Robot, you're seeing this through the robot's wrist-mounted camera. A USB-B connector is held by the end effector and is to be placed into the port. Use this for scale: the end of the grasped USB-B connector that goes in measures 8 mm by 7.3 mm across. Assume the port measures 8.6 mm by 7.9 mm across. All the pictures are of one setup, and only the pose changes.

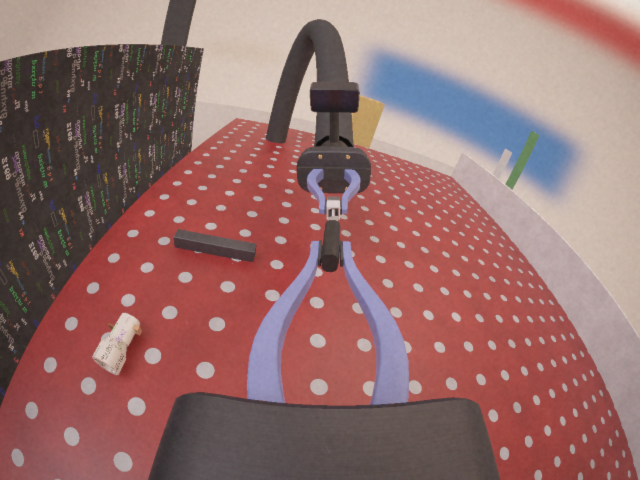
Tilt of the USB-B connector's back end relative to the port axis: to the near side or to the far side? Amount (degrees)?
1° to the far side
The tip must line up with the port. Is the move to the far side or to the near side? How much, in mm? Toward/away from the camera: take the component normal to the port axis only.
3.1 mm to the far side
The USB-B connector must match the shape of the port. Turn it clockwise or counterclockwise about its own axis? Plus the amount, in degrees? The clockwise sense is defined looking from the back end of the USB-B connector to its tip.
0°

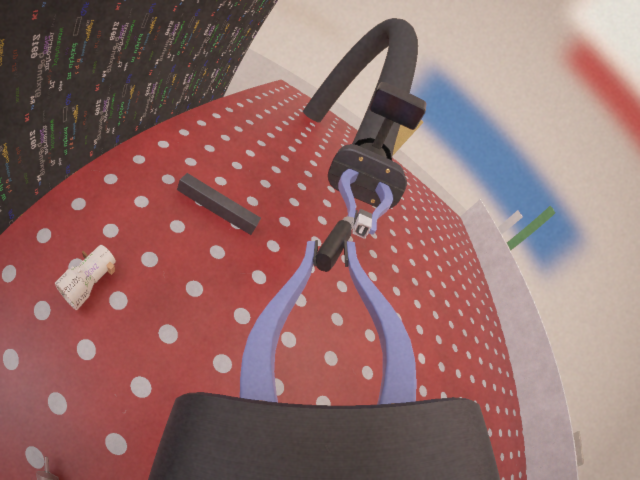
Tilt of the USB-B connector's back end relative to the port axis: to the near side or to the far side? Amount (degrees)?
2° to the far side
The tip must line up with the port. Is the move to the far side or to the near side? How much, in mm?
6.6 mm to the far side
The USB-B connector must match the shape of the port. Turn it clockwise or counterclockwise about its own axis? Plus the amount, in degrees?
20° clockwise

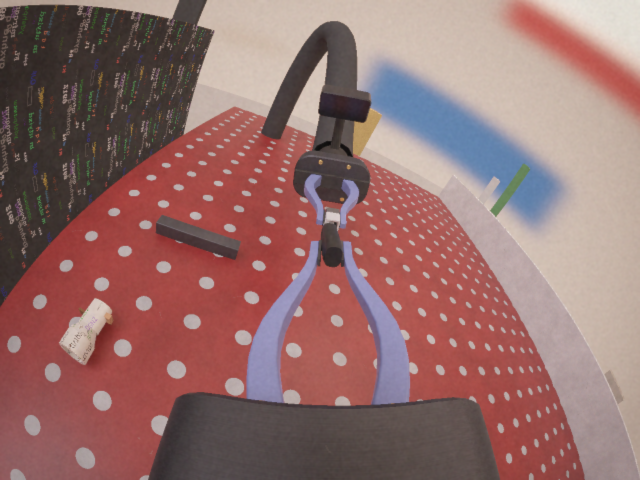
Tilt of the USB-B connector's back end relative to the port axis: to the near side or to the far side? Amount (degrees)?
9° to the near side
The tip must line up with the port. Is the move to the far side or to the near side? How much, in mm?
3.2 mm to the far side
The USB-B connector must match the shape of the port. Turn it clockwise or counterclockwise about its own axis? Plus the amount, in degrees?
2° counterclockwise

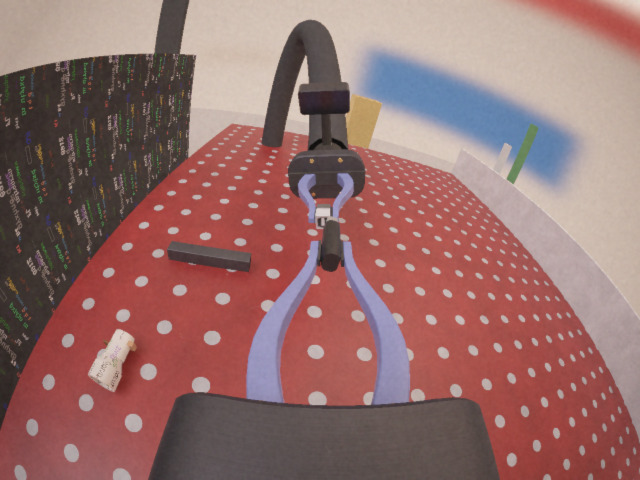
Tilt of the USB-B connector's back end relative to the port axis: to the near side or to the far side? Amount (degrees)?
0°
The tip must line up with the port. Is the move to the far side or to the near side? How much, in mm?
4.0 mm to the far side
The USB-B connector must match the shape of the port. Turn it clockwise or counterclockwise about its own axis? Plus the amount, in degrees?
18° counterclockwise

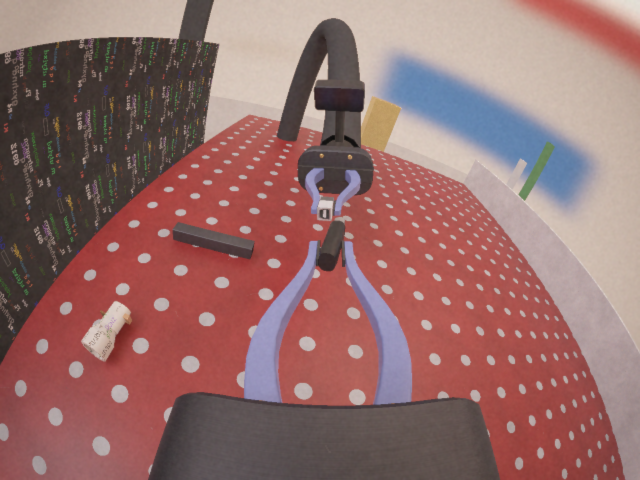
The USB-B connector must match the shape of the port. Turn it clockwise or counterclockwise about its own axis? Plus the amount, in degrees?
1° clockwise
